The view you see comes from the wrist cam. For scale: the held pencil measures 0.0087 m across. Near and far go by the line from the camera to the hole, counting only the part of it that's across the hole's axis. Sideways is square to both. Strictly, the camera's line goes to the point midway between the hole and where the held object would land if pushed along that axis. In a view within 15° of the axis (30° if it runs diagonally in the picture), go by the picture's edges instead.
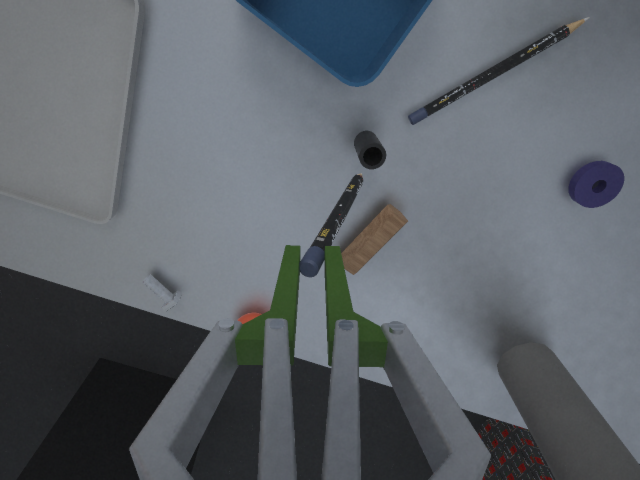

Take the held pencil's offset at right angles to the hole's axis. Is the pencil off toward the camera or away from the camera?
away from the camera
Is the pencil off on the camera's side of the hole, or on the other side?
the other side
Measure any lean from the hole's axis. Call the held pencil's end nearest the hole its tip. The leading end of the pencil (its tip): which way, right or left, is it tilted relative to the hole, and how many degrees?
Right, 14°
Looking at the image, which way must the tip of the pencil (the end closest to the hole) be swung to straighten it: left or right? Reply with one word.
left
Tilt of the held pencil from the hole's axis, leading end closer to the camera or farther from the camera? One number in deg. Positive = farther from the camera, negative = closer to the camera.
7
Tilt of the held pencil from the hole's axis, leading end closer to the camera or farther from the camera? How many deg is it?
7° farther
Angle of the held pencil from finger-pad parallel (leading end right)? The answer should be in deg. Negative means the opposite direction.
15
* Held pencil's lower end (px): (361, 173)
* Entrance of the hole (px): (372, 156)
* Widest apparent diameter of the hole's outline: 20 px
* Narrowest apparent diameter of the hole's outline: 18 px
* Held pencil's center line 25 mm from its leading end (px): (355, 184)
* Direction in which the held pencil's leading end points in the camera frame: [0.28, -0.44, 0.85]
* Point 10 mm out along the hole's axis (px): (374, 160)
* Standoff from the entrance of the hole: 7.9 mm
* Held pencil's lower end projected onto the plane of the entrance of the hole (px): (360, 170)
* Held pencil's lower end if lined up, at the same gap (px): (374, 159)
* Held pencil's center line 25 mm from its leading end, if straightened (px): (365, 185)
